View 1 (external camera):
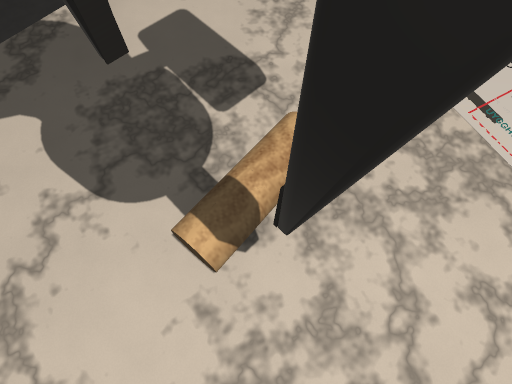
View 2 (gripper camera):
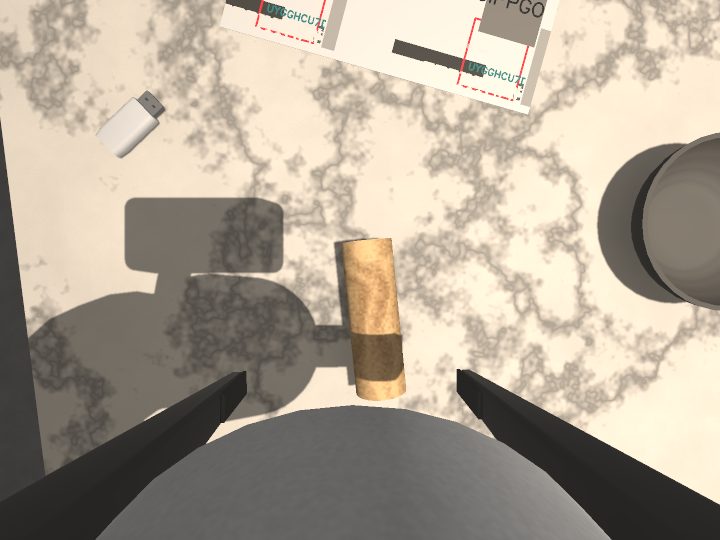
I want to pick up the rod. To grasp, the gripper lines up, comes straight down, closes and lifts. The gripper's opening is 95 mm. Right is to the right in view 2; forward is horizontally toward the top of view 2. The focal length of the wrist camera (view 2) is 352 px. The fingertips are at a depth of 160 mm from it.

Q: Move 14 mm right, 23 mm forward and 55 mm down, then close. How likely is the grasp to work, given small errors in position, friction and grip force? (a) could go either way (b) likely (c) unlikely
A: a

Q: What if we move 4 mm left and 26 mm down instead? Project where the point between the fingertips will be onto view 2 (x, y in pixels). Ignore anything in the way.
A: (344, 364)

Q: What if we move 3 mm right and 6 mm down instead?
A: (357, 376)

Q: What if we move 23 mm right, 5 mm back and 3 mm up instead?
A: (403, 393)

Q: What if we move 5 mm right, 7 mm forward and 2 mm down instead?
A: (363, 365)

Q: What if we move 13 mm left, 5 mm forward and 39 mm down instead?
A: (328, 348)

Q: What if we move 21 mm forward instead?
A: (352, 335)

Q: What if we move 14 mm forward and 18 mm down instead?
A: (352, 341)

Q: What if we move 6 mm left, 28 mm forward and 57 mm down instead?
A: (341, 303)
